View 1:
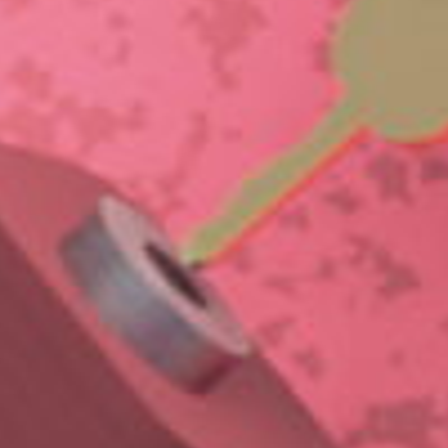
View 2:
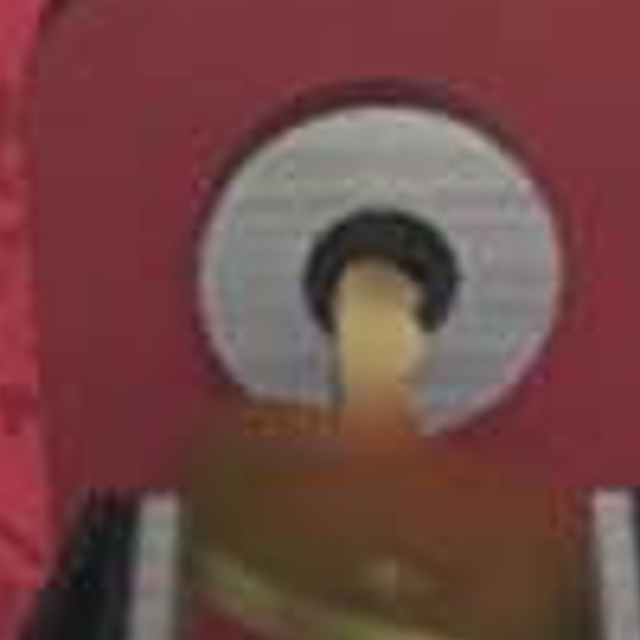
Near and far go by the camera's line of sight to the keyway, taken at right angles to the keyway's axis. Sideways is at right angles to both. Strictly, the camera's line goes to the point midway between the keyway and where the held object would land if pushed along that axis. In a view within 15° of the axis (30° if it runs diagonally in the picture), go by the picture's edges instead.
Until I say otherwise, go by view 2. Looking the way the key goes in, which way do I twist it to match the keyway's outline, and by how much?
Counterclockwise, 19°
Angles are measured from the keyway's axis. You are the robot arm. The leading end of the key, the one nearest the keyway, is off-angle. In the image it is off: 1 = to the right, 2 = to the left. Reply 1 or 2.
1
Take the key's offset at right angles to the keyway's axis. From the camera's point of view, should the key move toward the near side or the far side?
Toward the far side.
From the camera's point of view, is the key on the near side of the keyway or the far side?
The near side.
